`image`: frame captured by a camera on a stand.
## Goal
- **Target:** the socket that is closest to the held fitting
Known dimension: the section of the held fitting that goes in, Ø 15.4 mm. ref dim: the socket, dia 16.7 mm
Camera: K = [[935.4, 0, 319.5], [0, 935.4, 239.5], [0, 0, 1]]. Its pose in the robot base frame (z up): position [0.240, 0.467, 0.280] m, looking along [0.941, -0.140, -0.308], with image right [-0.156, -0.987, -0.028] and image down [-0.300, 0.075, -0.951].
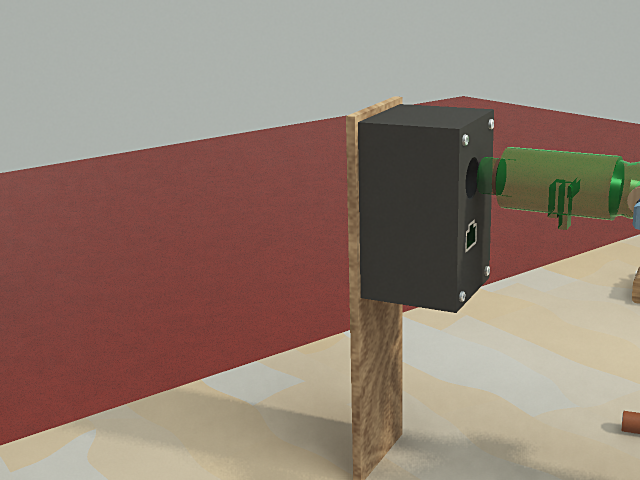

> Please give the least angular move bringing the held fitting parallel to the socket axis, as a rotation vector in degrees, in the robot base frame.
[0, 0, 1]
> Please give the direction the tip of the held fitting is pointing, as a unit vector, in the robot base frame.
[0.60, 0.80, 0.00]
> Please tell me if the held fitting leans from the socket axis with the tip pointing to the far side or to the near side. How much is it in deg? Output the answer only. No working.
far side, 1°
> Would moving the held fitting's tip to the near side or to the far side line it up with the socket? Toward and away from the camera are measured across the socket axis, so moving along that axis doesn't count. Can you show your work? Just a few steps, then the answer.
Tip at (482, 175), socket at (472, 178)
Gap along the axis ≈ 2.3 mm
Pushed straight in, it lands at (477, 174)
Its miss has a component of 4.3 px to the far side
Scale that way ≈ 0.71 px/mm
Offset = 4.3 / 0.71 = 6.1 mm
Answer: near side
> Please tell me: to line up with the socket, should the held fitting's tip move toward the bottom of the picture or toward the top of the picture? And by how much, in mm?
down, 1.6 mm
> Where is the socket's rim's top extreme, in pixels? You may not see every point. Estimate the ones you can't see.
(474, 158)
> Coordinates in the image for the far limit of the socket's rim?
(478, 178)
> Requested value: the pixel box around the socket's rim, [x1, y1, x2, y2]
[465, 158, 478, 198]
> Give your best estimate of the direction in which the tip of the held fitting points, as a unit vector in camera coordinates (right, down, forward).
[-0.88, -0.12, 0.45]
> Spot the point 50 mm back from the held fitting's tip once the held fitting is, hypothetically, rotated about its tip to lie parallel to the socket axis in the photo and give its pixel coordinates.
(604, 186)
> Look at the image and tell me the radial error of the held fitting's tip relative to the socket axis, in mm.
6.3 mm
